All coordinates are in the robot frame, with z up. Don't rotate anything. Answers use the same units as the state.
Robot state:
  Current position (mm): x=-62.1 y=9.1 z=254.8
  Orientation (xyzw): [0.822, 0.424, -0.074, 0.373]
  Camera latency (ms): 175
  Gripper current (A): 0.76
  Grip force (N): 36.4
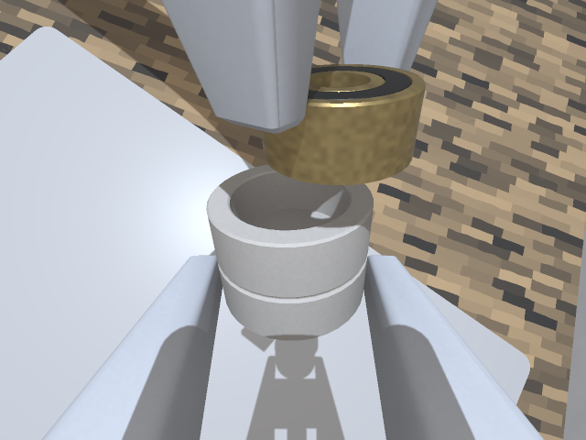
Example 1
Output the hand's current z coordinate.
254.8
